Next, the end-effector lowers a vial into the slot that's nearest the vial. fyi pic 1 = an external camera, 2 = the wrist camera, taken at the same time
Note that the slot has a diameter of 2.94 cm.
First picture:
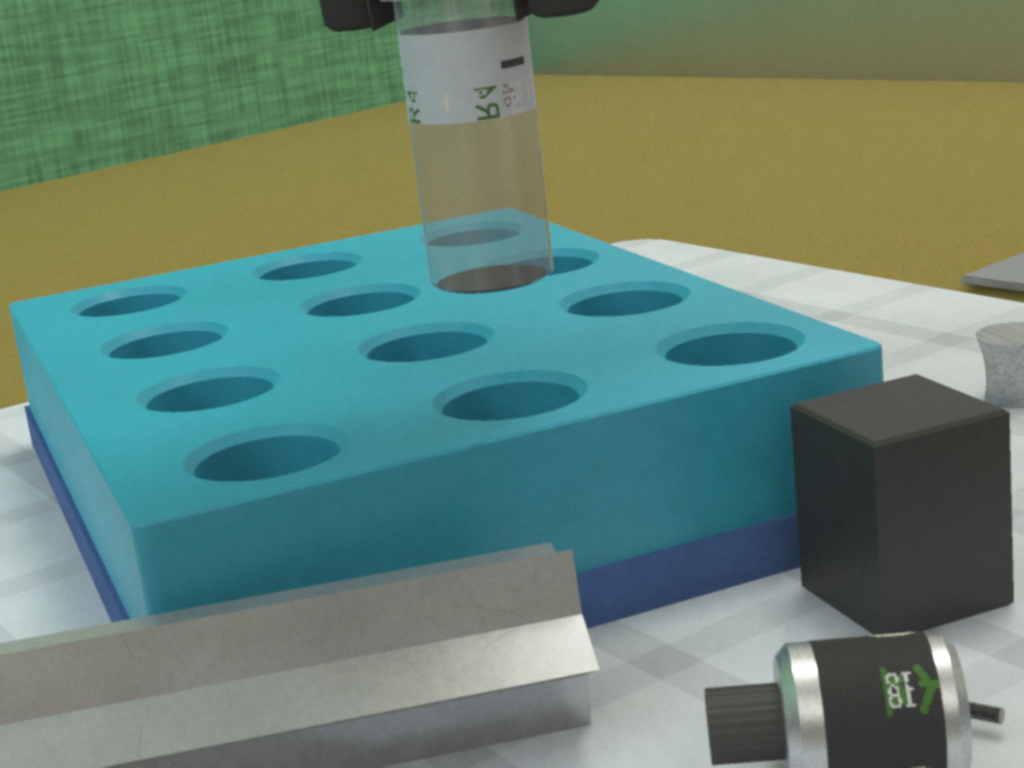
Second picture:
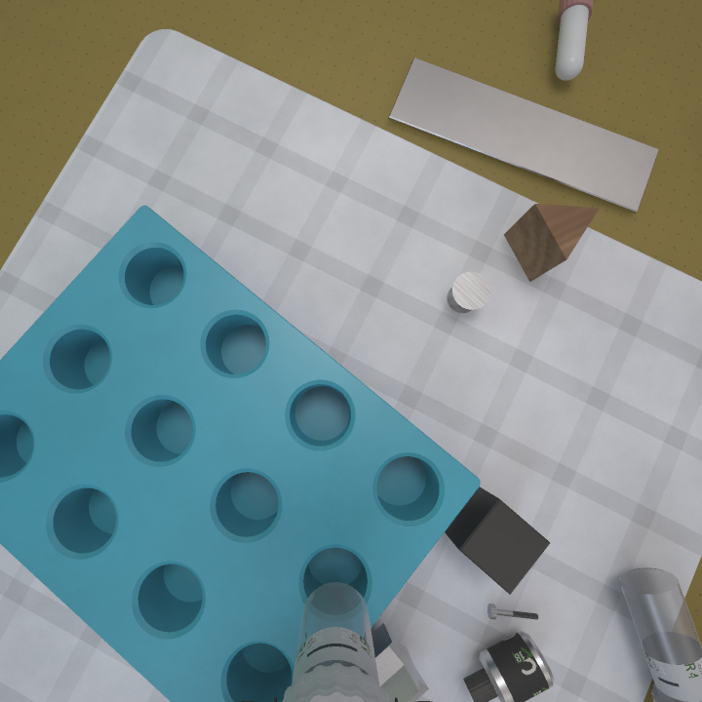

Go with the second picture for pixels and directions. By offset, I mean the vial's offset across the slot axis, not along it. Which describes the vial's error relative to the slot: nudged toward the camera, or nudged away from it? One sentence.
It's nudged away from the camera.
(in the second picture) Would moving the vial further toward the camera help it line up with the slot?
Yes
